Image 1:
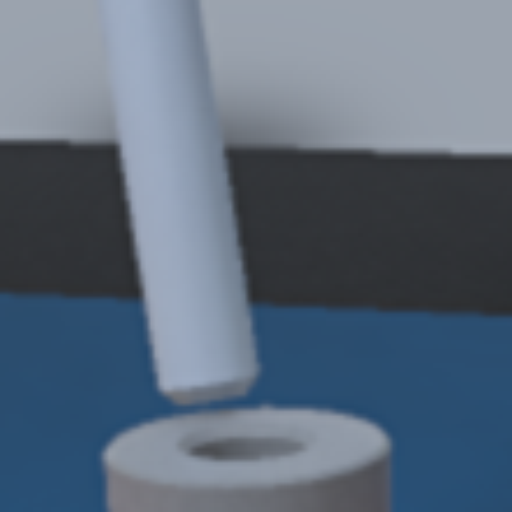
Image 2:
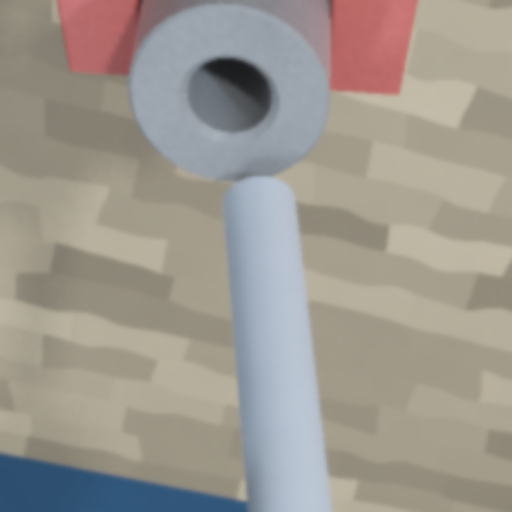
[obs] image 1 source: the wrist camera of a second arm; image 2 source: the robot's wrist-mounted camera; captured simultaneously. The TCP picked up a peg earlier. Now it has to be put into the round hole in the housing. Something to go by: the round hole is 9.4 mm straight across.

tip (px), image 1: [212, 399]
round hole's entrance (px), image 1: [247, 441]
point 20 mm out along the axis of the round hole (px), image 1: [236, 184]
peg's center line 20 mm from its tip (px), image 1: [174, 166]
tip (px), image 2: [257, 192]
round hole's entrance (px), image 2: [229, 100]
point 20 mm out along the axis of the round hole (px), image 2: [217, 216]
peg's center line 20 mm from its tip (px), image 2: [271, 330]
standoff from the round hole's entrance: 0.7 mm
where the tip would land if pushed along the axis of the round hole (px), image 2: [258, 189]
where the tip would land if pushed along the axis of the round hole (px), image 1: [212, 407]

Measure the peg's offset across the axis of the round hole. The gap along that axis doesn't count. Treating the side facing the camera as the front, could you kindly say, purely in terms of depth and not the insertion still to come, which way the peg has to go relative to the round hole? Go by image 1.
Toward the front

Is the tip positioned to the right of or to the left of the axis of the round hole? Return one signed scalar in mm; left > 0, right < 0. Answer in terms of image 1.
2.7

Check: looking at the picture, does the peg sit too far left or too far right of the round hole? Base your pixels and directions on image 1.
Too far left

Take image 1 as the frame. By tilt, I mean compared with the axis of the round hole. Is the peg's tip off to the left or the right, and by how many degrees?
The right, 6.4°

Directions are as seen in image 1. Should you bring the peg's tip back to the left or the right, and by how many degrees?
The left, 6.4°

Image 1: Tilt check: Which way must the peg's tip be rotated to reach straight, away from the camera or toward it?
The tip must be rotated 10.1° away from the camera.

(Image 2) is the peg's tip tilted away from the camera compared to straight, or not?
no

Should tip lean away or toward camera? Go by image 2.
away
